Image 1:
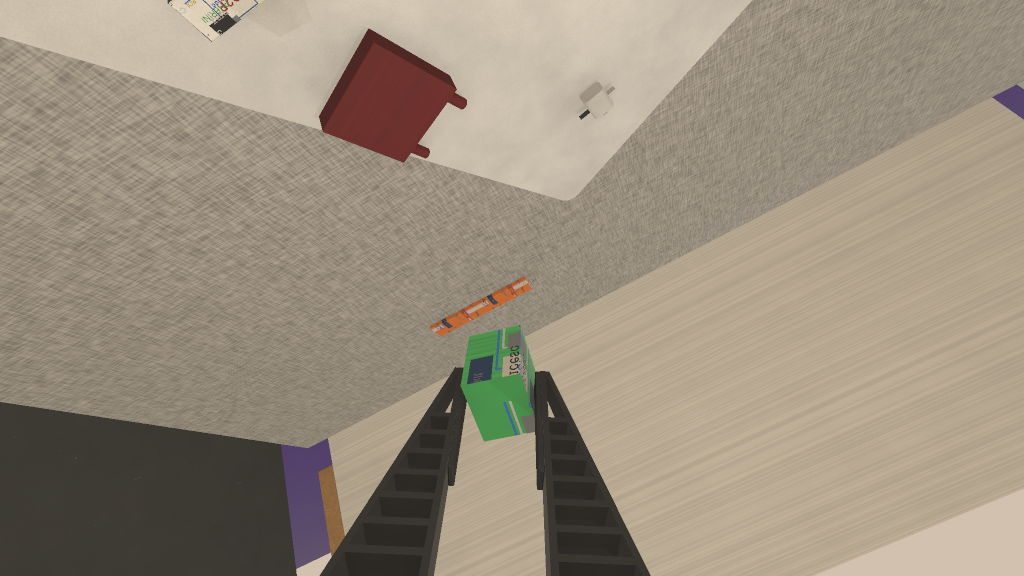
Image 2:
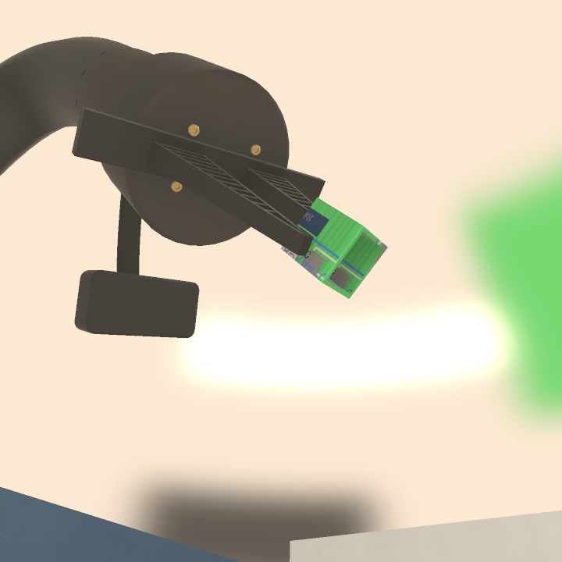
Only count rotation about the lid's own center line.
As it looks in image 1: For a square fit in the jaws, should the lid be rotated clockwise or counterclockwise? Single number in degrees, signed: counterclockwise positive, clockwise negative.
-18
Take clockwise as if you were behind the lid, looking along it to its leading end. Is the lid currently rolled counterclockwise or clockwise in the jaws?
counterclockwise
